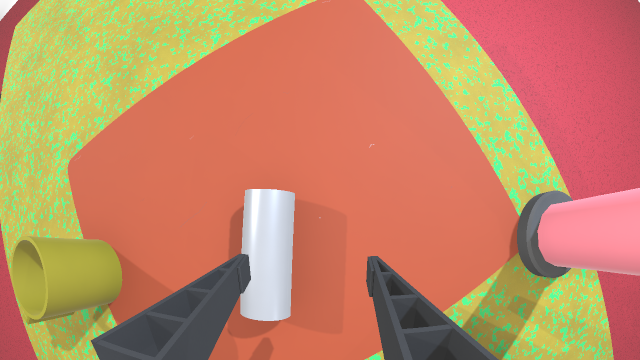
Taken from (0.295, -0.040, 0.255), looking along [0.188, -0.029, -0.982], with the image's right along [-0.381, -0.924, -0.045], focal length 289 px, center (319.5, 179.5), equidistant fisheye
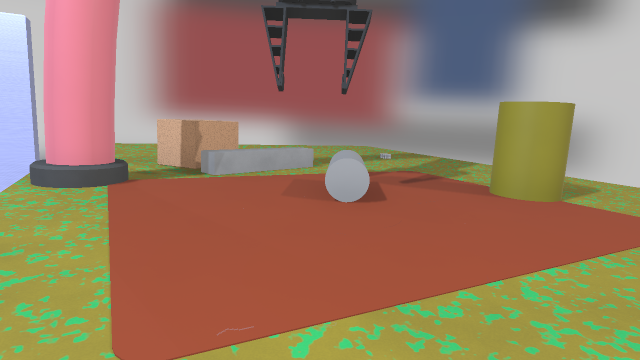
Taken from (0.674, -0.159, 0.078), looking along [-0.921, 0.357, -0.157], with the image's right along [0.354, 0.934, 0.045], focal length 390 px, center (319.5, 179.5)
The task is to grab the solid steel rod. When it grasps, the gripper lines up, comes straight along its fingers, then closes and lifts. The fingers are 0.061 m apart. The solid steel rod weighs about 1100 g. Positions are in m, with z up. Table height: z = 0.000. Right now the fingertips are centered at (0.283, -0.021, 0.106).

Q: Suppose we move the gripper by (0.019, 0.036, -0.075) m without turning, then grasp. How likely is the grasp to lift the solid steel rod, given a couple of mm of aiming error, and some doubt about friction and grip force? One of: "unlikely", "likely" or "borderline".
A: borderline

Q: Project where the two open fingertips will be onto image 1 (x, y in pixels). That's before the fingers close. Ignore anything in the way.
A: (228, 249) and (302, 252)

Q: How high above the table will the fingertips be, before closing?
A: 0.031 m

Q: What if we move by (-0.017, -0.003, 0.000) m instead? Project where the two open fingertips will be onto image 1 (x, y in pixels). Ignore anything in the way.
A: (266, 294) and (383, 295)

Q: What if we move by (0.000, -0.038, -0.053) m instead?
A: (321, 239) and (407, 237)

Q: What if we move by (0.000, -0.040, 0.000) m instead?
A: (319, 239) and (434, 237)

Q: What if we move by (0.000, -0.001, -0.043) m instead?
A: (268, 259) and (360, 261)
